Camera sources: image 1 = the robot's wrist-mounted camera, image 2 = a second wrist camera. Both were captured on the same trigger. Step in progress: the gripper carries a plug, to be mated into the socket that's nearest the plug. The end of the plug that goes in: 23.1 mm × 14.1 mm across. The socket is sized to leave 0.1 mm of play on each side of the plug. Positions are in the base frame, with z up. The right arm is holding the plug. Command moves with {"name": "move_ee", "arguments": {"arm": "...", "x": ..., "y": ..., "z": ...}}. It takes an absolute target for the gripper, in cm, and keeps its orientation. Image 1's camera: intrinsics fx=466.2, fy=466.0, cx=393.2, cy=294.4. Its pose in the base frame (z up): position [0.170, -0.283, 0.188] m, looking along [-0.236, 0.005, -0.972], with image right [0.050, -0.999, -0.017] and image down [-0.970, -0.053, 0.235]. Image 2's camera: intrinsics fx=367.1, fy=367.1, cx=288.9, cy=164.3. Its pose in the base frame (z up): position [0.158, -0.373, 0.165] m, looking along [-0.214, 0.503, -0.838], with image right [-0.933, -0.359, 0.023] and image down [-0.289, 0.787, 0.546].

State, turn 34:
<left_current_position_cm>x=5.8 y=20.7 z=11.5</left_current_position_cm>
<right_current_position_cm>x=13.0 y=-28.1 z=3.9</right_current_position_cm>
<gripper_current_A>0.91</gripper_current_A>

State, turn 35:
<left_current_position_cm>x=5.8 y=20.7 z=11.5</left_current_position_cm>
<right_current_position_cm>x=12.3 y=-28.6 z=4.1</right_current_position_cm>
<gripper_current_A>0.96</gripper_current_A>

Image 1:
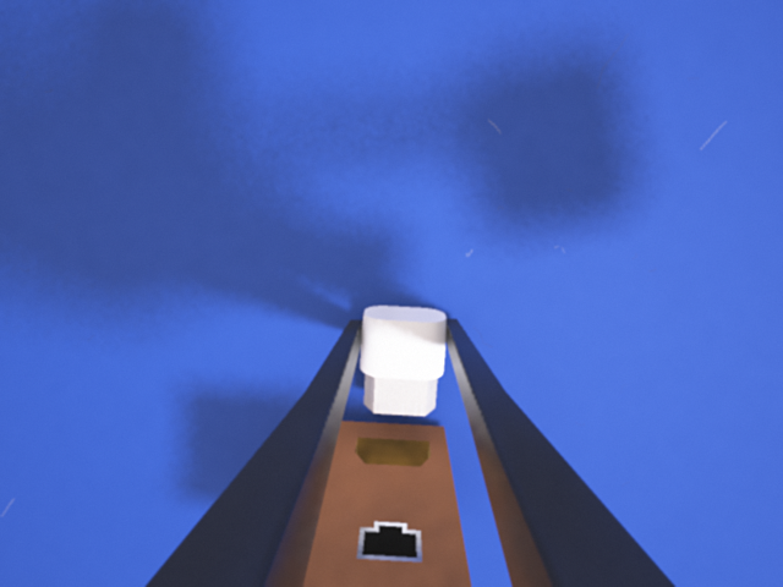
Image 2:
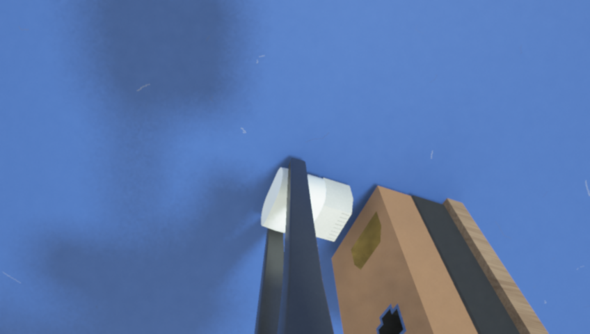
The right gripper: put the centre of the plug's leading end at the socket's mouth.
{"name": "move_ee", "arguments": {"arm": "right", "x": 11.2, "y": -28.5, "z": 5.2}}
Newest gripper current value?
0.96 A
